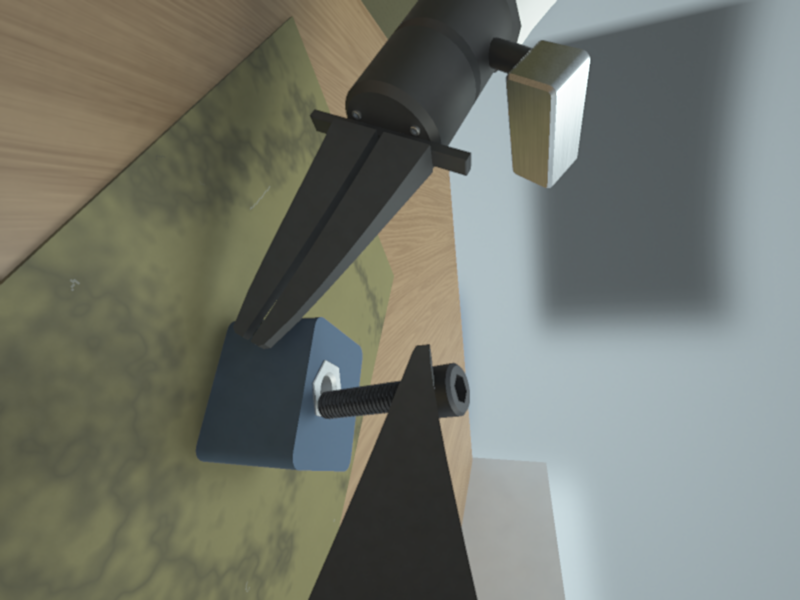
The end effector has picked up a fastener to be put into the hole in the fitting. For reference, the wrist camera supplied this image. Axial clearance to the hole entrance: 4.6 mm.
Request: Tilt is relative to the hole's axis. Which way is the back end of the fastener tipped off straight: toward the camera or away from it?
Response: The back end is tipped toward the camera.
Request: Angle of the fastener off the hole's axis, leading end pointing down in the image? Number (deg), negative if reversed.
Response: 7
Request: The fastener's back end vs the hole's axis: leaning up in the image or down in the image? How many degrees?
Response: Up, 7 degrees
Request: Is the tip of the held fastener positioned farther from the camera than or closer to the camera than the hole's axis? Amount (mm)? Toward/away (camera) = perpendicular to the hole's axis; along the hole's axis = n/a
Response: Closer, 10 mm
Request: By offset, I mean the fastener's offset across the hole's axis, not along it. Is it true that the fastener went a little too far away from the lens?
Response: No
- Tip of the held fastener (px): (326, 405)
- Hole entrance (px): (328, 389)
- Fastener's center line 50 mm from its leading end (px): (427, 392)
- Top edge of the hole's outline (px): (329, 375)
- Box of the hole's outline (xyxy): [322, 375, 335, 404]
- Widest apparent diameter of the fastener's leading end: 27 px
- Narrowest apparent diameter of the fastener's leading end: 18 px
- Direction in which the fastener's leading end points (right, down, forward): [-0.84, 0.23, 0.49]
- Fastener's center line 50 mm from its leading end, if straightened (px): (440, 409)
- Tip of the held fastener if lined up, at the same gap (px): (337, 389)
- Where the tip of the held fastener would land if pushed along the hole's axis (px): (316, 404)
